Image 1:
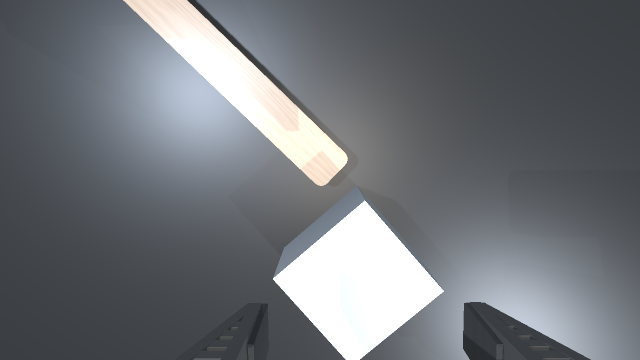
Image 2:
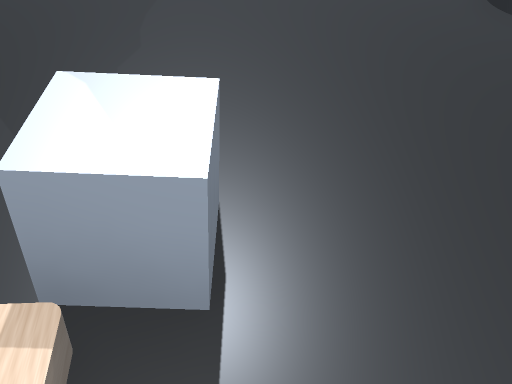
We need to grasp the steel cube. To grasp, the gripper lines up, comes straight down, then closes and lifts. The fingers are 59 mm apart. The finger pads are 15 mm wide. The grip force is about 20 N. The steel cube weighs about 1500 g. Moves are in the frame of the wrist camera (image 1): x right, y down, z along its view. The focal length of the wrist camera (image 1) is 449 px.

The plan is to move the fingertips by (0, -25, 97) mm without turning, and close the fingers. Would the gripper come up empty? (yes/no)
yes

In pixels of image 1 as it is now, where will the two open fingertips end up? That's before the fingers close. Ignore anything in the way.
(289, 217) and (403, 216)

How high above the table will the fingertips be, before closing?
34 mm
